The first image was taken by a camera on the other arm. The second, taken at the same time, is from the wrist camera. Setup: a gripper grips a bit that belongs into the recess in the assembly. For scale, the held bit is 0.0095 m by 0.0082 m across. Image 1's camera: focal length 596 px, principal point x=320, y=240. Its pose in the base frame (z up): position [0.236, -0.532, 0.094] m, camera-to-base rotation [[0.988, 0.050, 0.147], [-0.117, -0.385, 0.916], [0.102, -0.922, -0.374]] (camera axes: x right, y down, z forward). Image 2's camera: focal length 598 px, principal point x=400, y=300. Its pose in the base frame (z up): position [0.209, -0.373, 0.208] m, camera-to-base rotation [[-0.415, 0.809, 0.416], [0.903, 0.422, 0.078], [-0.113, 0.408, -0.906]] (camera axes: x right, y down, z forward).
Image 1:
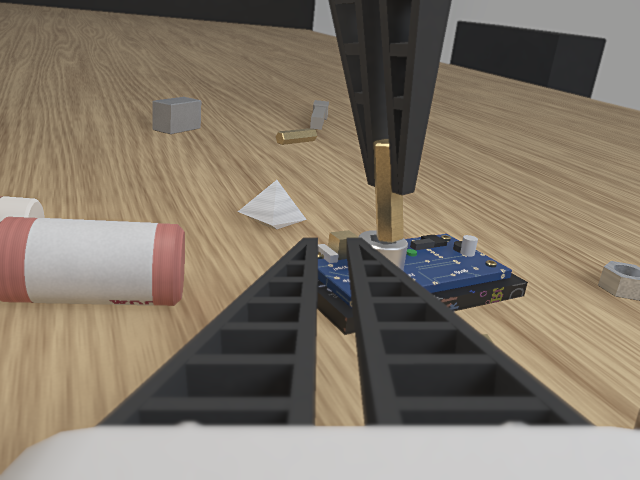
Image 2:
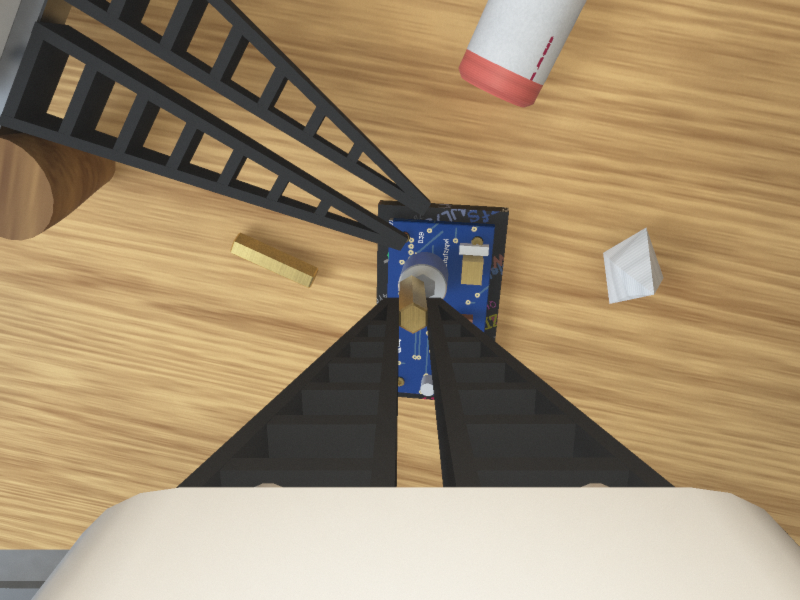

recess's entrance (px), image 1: x=383, y=239
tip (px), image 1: x=389, y=238
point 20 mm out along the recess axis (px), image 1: x=392, y=181
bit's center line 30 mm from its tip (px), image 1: x=387, y=148
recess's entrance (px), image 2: x=422, y=287
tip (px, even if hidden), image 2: x=411, y=288
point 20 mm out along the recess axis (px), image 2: x=417, y=312
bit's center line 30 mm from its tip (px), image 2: x=413, y=316
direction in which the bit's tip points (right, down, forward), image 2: [0.00, -0.29, 0.96]
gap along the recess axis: 0.17 cm
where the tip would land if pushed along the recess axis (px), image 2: x=412, y=286
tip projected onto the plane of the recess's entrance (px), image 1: x=389, y=243
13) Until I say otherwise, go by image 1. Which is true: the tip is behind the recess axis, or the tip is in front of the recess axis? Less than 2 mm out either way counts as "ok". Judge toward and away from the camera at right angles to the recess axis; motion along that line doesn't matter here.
in front
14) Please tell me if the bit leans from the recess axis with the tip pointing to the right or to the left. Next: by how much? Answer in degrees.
right, 9.7 degrees
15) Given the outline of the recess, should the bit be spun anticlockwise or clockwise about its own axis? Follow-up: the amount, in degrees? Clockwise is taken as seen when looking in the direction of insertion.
clockwise, 2.3 degrees
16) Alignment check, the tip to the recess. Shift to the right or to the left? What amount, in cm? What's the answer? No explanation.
left, 0.21 cm
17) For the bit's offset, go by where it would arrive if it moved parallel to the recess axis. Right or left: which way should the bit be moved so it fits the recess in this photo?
left
